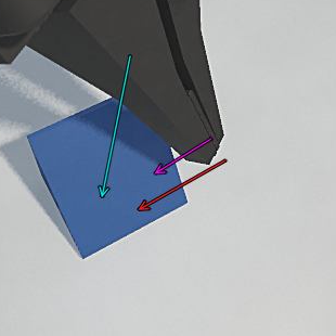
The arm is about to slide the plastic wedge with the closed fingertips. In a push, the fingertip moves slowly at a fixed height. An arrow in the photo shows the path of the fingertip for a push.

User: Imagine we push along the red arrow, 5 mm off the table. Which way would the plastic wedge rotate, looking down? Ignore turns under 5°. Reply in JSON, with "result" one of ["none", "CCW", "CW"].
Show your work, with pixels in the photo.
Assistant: The push goes from (225, 160) to (139, 209).
In the photo, it goes mostly left.
The center of mass is at (107, 166). Projected to the push's height, it's at (106, 174).
The push's line passes below the center of mass.
Pushing left, below the center of mass, turns it clockwise.
Answer: {"result": "CW"}
